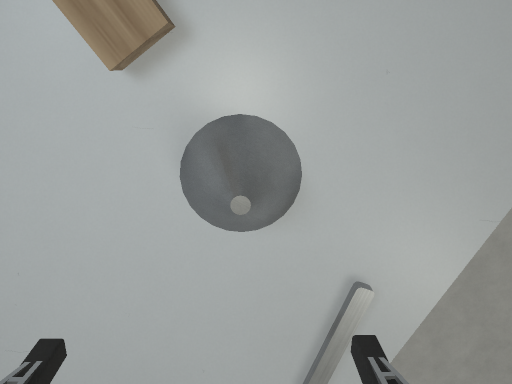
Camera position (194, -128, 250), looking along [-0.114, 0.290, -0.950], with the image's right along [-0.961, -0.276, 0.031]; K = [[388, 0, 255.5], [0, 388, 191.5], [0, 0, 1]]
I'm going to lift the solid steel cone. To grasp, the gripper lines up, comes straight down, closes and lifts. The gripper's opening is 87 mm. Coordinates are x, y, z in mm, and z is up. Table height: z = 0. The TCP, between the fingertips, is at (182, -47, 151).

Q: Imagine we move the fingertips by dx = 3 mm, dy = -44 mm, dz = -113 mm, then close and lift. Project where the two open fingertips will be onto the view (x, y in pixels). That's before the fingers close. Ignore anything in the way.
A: (162, 138) and (320, 139)

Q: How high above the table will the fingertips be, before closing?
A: 37 mm

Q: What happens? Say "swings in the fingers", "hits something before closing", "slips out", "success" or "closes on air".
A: closes on air
